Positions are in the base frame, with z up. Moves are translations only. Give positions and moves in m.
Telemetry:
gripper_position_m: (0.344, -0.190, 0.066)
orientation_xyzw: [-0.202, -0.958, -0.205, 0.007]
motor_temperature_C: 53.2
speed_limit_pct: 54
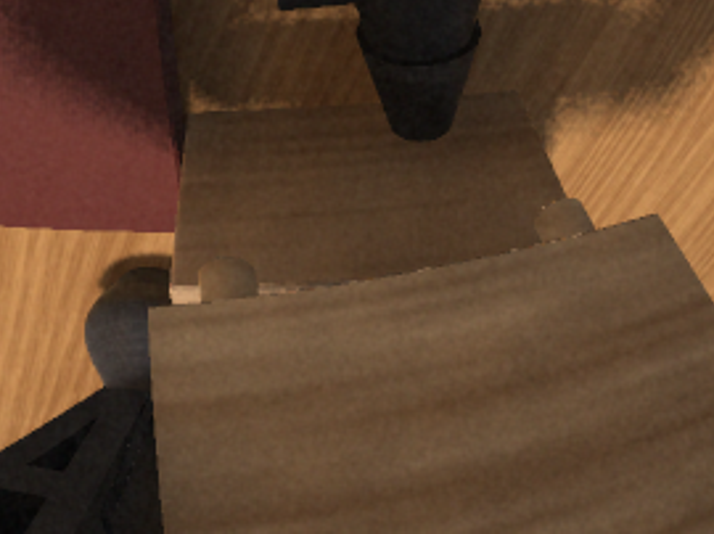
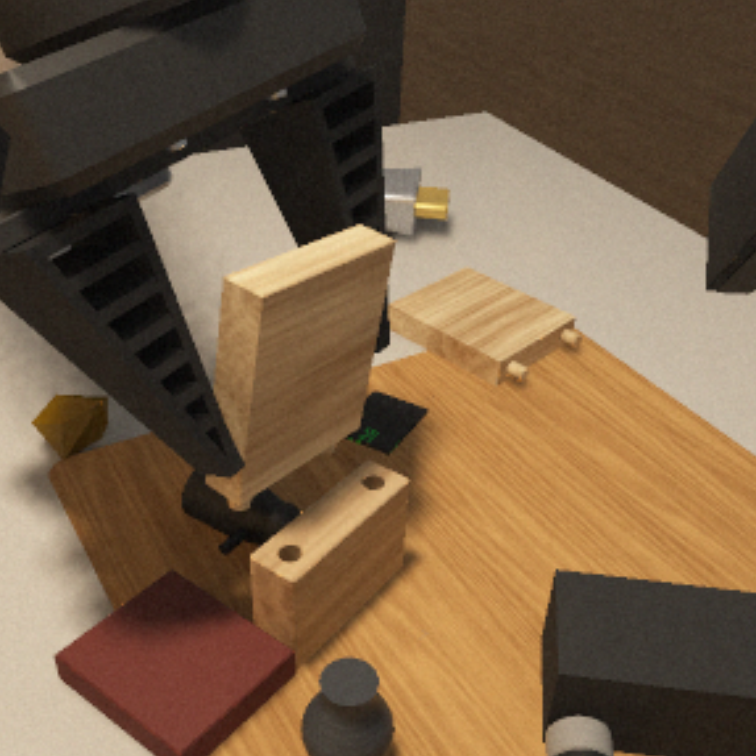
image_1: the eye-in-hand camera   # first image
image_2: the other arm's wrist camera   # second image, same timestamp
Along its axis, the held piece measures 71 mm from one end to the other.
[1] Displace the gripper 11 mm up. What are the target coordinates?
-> (0.344, -0.190, 0.077)
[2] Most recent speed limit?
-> 54%
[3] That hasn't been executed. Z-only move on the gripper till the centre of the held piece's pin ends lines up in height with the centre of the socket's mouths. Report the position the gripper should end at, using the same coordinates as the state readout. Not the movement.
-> (0.344, -0.190, 0.062)
